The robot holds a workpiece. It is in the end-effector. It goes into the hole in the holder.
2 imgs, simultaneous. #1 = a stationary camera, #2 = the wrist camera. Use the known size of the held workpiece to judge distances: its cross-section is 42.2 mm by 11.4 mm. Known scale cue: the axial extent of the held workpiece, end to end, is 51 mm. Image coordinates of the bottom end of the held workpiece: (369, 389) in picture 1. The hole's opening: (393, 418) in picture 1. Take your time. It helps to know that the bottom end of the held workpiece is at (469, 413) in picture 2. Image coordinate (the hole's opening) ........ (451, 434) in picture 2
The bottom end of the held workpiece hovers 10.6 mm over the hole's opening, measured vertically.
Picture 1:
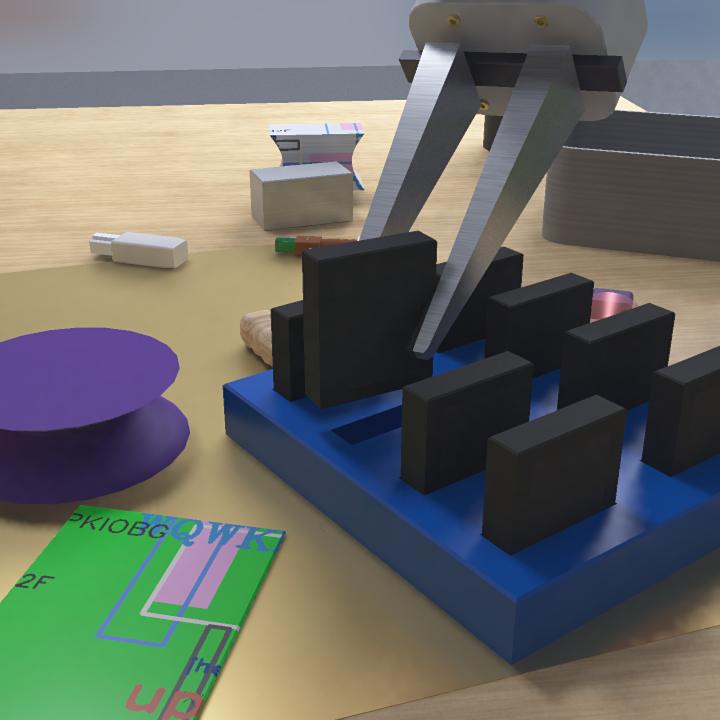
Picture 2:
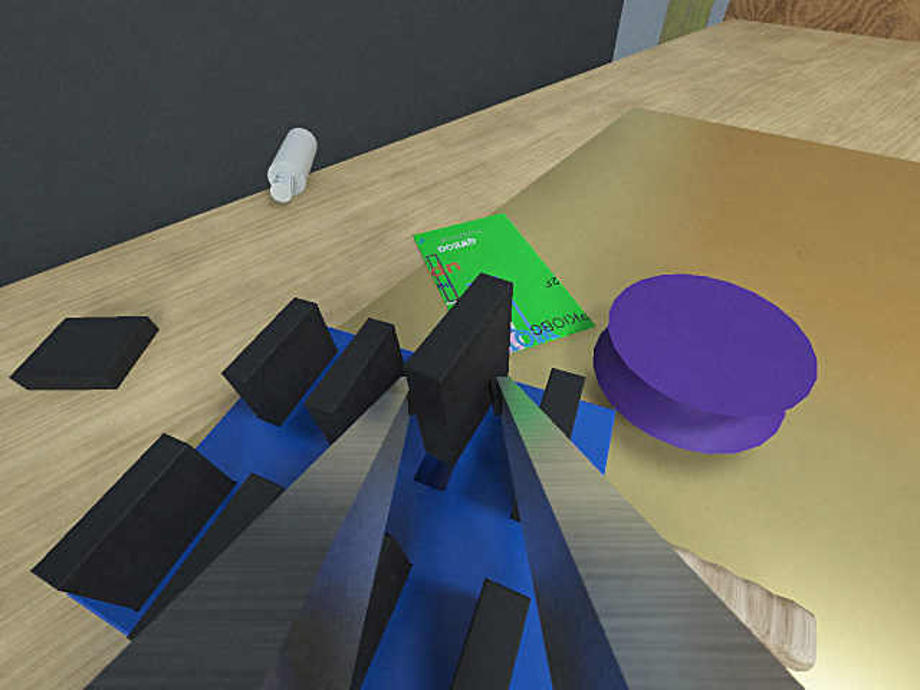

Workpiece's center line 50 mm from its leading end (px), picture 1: (370, 247)
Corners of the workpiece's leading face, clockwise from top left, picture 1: (307, 396), (414, 370), (430, 382), (321, 409)
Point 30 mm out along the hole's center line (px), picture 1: (394, 337)
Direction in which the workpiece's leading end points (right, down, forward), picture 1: [0.00, 0.90, 0.43]
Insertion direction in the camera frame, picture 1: [0.00, 0.90, 0.43]
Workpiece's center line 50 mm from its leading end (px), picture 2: (462, 321)
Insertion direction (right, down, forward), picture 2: [0.06, 0.67, 0.74]
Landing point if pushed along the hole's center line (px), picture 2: (470, 427)
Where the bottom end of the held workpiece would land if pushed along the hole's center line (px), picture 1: (369, 416)
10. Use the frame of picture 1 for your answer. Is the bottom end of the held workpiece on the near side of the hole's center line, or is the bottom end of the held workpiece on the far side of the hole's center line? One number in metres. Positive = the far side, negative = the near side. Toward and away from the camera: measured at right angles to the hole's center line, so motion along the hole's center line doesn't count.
0.001
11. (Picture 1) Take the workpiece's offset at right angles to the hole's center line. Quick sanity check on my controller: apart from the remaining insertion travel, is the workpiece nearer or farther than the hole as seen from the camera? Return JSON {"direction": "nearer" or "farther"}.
{"direction": "farther"}
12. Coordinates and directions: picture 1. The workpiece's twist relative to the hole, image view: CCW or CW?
CW
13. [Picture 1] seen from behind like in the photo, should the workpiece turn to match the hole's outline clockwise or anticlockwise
anticlockwise
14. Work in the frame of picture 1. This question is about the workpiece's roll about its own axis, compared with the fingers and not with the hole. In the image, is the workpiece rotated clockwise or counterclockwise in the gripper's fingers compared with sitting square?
clockwise
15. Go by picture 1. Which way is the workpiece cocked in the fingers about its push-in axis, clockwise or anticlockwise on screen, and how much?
clockwise, 31°
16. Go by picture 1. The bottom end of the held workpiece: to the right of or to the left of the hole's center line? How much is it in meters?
Left, 0.008 m
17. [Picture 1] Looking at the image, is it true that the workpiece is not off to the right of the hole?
Yes
